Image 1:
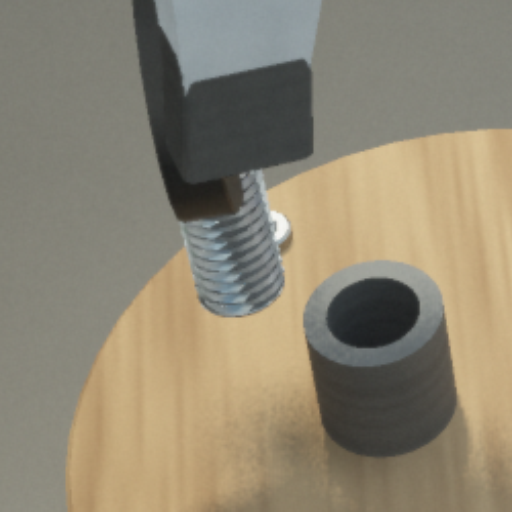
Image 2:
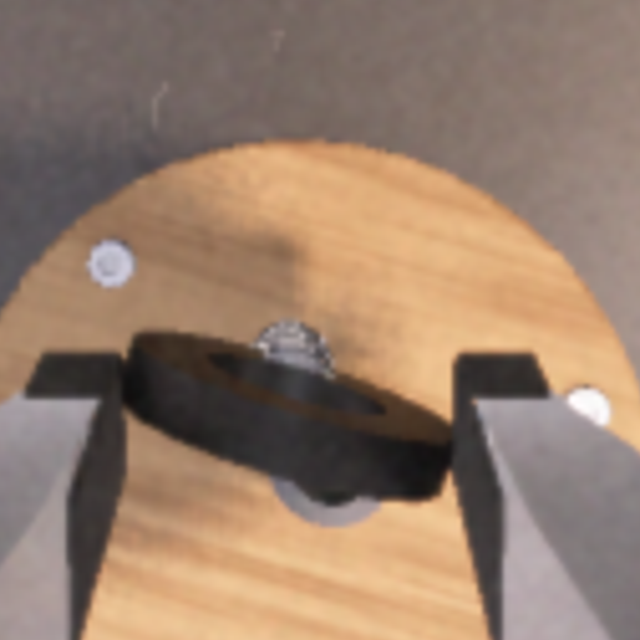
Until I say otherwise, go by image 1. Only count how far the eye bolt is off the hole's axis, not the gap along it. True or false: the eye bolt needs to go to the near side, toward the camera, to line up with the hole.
False

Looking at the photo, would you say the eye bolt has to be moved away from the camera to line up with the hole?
Yes

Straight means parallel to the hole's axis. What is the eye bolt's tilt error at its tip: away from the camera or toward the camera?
The tip is off by 6° toward the camera.

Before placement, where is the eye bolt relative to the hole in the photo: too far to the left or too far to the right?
It's too far to the left.

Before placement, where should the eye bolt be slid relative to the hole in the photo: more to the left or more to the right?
It should be slid more to the right.

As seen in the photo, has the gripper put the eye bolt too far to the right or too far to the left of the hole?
It has put it too far to the left.
